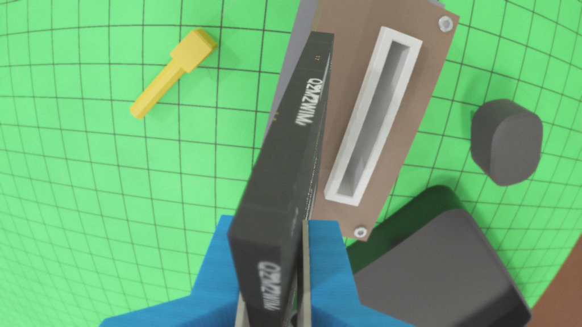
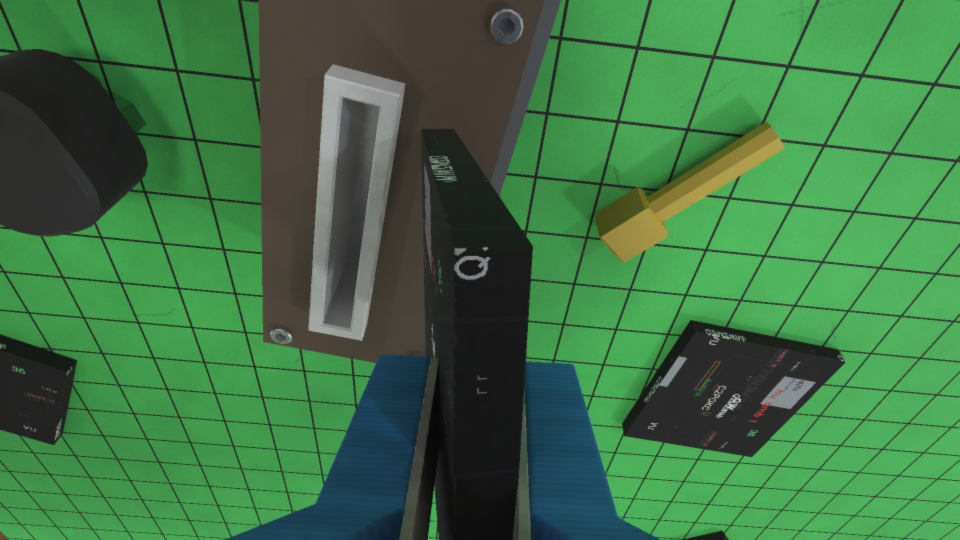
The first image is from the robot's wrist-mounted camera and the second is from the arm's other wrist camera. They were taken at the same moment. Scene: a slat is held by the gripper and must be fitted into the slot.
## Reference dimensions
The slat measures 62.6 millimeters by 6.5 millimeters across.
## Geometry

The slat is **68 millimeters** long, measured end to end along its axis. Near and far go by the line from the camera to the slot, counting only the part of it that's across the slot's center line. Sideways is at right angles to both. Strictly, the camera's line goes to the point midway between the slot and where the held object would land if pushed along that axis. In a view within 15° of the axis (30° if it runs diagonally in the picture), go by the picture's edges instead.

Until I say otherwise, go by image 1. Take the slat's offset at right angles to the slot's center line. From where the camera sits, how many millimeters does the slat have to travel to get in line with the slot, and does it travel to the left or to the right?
17.9 mm, to the right

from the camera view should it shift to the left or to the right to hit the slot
to the right

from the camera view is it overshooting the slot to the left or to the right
to the left

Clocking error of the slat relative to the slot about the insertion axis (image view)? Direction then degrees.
CCW 11.9 deg

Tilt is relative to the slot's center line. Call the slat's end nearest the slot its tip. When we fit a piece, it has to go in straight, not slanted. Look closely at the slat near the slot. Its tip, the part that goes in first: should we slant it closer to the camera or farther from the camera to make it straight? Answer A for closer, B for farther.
B

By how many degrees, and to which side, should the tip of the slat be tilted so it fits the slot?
16.6° to the left

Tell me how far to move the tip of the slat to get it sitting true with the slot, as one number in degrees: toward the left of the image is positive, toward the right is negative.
16.6°

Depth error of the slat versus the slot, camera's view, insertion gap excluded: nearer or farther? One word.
nearer

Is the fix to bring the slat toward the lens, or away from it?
Away from the lens, 13.3 mm.

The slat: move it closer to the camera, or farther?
Farther
